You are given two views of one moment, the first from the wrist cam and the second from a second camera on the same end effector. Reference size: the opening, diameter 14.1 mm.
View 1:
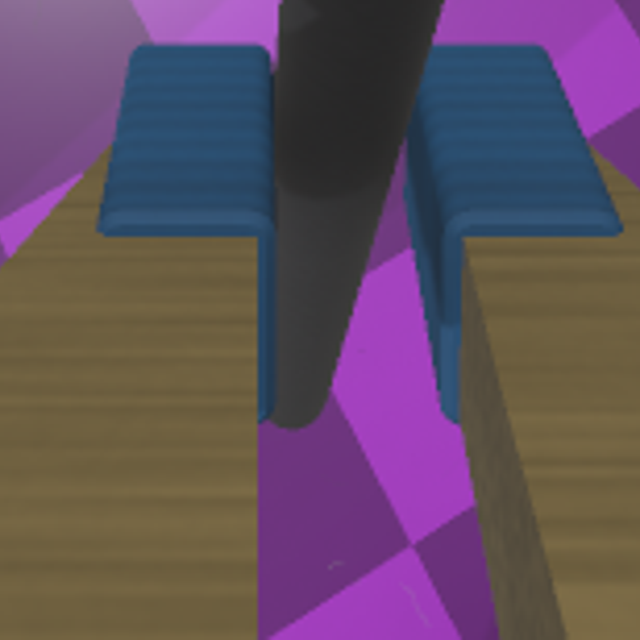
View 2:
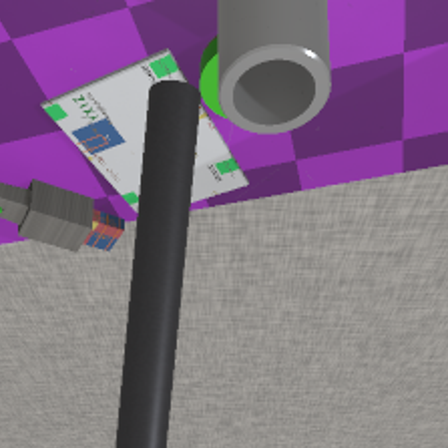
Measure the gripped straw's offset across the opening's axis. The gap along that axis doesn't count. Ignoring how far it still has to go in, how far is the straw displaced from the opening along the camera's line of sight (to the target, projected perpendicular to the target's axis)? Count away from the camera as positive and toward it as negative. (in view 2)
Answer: -3.3 mm
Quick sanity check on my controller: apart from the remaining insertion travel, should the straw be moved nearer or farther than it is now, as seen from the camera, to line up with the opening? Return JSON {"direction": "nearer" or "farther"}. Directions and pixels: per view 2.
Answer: {"direction": "farther"}
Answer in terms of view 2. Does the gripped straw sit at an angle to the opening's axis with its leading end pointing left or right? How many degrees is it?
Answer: right, 6 deg
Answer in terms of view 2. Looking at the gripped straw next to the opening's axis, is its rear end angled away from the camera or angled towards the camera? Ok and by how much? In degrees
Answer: away, 17 deg
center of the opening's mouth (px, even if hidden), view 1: (150, 397)
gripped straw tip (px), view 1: (291, 387)
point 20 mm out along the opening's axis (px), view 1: (136, 432)
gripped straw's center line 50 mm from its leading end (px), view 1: (309, 285)
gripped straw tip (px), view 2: (175, 93)
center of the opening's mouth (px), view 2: (273, 94)
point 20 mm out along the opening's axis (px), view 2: (276, 195)
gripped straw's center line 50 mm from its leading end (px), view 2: (146, 393)
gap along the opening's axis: 2.3 mm
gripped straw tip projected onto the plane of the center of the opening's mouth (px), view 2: (175, 82)
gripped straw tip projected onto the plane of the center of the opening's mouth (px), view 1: (291, 384)
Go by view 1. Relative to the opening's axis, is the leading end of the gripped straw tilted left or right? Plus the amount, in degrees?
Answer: left, 1 deg
